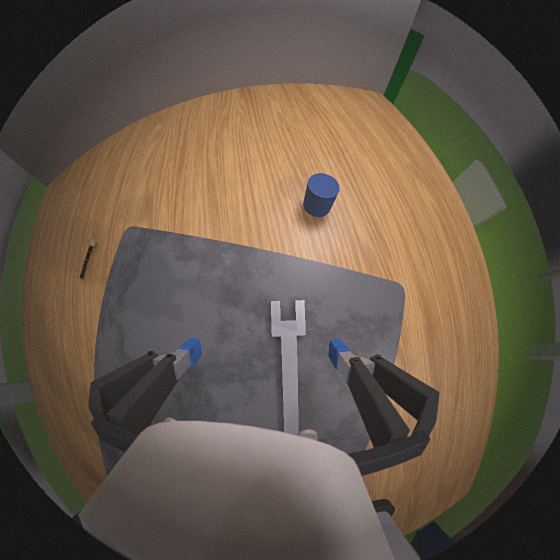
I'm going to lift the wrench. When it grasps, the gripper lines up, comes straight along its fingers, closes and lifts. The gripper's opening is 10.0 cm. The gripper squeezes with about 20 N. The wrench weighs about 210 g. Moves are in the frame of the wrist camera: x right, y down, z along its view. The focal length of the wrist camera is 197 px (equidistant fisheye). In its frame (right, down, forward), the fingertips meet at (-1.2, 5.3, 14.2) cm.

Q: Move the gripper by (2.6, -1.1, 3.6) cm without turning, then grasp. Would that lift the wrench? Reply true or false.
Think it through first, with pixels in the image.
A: Open fingertips: (240, 325) and (345, 324)
Their height above the table: 1.7 cm
Way in: clear.
Between the pads: nothing. They close 0.7 cm short of it.
Answer: false

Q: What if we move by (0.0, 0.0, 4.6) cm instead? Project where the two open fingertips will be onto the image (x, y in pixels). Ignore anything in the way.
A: (218, 332) and (317, 333)

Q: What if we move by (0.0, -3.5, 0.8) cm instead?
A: (202, 303) and (327, 303)

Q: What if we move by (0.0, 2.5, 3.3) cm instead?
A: (216, 360) and (319, 361)

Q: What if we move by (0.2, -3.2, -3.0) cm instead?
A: (183, 314) and (345, 315)

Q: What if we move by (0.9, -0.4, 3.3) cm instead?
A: (223, 332) and (330, 332)

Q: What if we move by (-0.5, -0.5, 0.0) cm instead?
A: (194, 340) and (322, 342)

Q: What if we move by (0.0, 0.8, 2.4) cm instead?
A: (211, 346) and (321, 347)

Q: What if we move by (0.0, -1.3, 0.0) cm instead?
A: (200, 331) and (329, 332)
